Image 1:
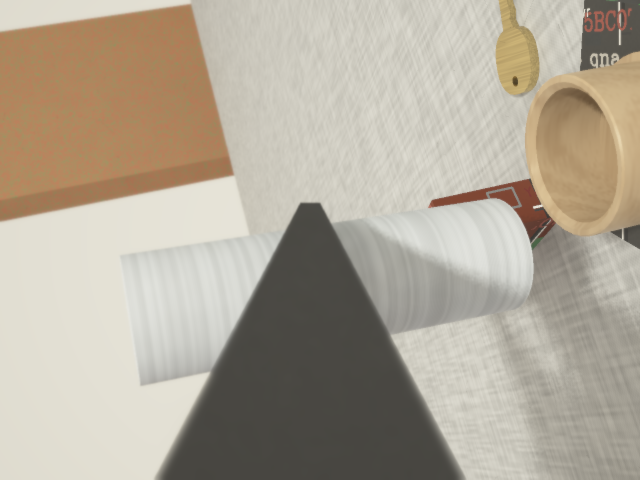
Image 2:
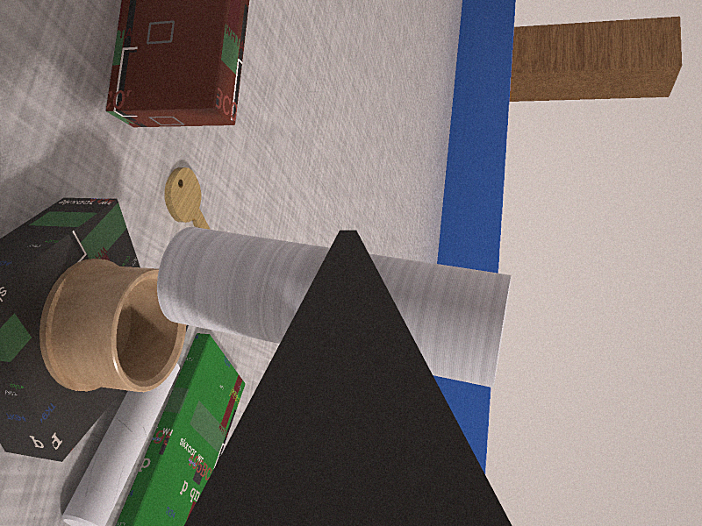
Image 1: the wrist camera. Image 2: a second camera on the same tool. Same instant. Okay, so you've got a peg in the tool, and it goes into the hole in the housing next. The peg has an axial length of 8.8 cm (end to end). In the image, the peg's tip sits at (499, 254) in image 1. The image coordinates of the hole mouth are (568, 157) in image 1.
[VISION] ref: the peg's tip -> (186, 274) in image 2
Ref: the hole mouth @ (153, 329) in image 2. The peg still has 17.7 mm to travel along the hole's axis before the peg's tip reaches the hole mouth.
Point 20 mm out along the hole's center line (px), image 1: (491, 173)
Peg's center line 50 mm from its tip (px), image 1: (304, 289)
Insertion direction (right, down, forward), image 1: [0.96, -0.21, 0.20]
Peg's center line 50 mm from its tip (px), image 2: (353, 304)
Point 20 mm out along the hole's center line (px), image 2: (210, 335)
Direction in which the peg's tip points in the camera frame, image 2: [-0.95, -0.15, 0.28]
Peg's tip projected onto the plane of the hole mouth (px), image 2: (133, 271)
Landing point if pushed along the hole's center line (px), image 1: (563, 239)
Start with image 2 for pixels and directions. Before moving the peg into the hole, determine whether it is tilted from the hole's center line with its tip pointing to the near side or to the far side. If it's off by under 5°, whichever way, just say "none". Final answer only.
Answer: none
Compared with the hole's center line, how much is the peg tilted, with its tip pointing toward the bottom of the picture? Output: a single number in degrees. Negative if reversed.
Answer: -6
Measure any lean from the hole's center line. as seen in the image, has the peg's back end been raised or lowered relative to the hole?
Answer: it's been lowered.
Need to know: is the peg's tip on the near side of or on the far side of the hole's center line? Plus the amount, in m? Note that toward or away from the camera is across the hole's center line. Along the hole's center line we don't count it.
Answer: Near side, 0.0130 m
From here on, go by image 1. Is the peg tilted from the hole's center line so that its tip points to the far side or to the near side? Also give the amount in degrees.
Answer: Far side, 5°
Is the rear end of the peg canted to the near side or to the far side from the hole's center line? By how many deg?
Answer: Near side, 5°
